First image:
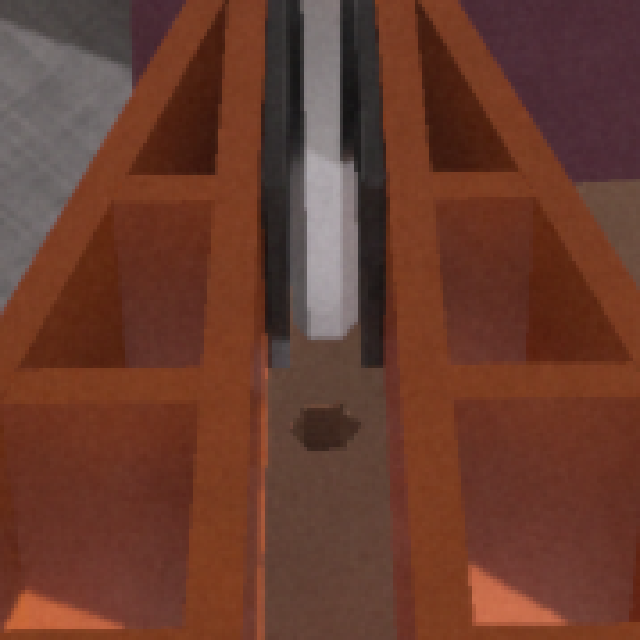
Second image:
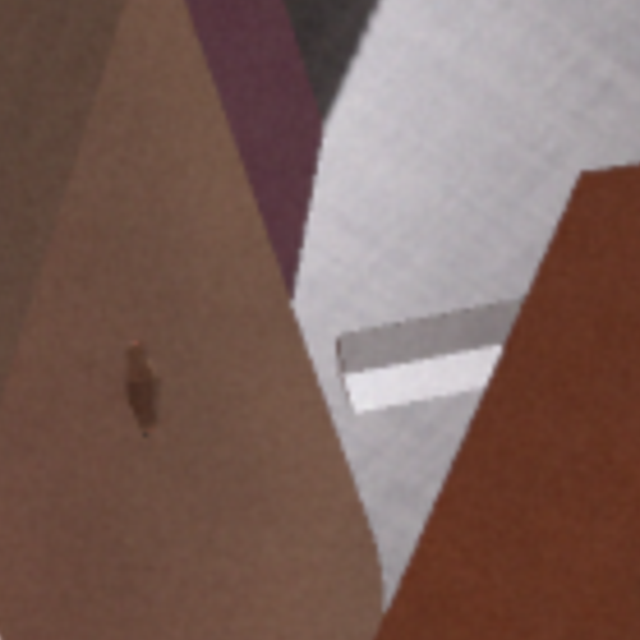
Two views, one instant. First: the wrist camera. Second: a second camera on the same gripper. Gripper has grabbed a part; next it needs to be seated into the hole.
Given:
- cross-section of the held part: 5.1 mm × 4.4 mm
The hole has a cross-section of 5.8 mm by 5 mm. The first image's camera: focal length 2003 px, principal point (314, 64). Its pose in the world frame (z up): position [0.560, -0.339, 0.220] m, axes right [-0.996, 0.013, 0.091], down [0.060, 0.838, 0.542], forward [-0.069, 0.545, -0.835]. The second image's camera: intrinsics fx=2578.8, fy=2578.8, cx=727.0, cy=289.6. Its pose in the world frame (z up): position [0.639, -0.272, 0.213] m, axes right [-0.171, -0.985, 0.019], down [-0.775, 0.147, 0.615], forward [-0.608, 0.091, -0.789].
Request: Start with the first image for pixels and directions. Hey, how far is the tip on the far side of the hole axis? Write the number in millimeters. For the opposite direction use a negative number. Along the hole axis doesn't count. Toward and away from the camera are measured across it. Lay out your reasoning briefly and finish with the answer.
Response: The first image: tip at (325, 324), hole at (324, 426)
The second image: tip at (345, 373), hole at (143, 387)
Let g be the gap along the axis, d the offset away from the first image's camera, and s the offset to the right in the first image
s ≈ 0.2 mm
In the first image it looks 7.9 mm out along the axis: 0.73 g + 0.69 d = 7.9
In the second image it looks 11.2 mm out along the axis: 0.95 g + 0.26 d + 0.17 s = 11.2
Solving: g = 12.1 mm, d = -1.4 mm
Answer: -1.4
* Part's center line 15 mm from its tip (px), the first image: (323, 159)
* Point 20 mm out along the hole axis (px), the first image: (321, 233)
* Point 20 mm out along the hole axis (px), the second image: (482, 337)
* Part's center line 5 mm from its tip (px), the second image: (431, 356)
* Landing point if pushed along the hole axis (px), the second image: (139, 403)
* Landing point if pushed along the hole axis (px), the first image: (326, 438)
